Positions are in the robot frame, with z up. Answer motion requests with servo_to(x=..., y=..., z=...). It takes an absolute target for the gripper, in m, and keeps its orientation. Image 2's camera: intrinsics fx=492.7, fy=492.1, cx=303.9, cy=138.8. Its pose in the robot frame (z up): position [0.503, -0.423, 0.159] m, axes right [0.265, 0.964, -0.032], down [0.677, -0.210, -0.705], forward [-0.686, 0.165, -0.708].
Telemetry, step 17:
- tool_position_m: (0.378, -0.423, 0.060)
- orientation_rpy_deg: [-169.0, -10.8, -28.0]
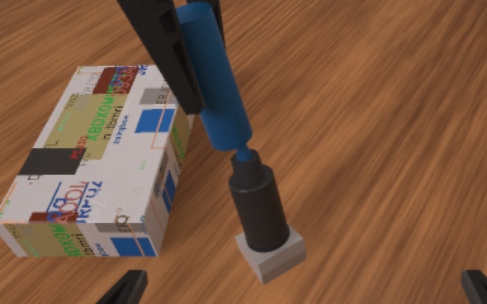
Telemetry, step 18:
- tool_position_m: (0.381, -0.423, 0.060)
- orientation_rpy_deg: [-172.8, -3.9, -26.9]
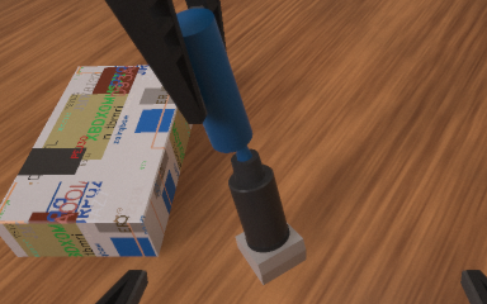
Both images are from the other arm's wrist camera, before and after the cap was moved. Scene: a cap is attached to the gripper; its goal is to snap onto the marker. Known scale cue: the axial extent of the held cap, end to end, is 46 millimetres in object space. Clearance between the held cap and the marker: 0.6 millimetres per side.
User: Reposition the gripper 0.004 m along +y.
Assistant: servo_to(x=0.381, y=-0.419, z=0.060)
